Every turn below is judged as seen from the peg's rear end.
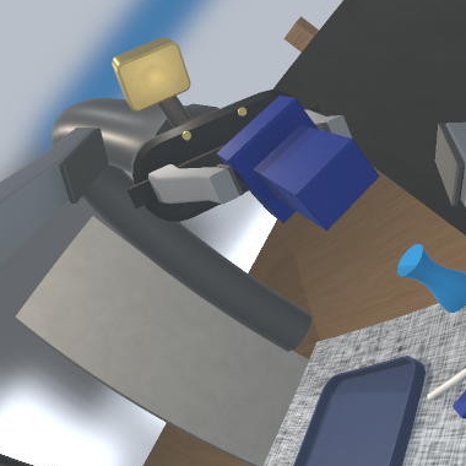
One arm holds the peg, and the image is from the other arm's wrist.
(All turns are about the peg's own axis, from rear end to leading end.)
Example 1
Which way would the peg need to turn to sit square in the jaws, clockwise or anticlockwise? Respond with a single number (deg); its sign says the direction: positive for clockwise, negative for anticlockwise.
-19

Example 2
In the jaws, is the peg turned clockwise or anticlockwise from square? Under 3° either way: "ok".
clockwise
